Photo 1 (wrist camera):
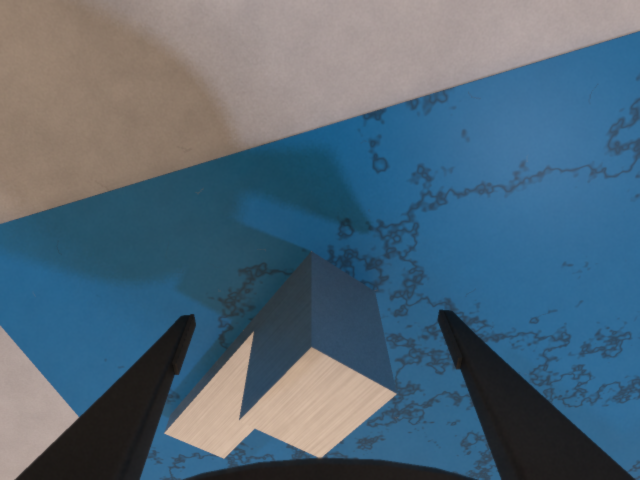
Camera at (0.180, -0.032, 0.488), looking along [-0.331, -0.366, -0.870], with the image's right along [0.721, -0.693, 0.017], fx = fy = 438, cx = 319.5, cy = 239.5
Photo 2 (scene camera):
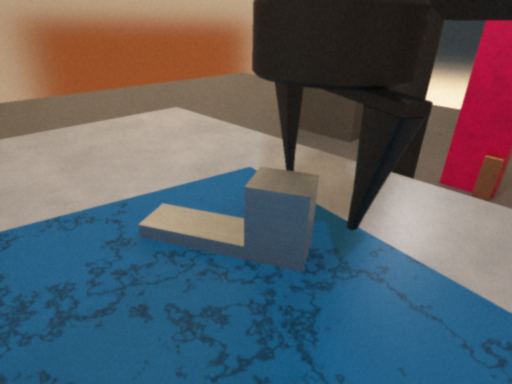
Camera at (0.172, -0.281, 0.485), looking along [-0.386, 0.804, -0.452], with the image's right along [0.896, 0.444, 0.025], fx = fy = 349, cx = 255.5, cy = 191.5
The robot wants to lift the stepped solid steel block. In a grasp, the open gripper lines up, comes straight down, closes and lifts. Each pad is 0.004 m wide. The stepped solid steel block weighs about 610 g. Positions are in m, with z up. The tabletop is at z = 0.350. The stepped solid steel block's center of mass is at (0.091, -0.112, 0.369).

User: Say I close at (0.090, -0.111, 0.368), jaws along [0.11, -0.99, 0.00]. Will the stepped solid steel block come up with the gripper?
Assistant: Yes

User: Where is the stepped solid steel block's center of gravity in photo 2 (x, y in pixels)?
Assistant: (256, 221)
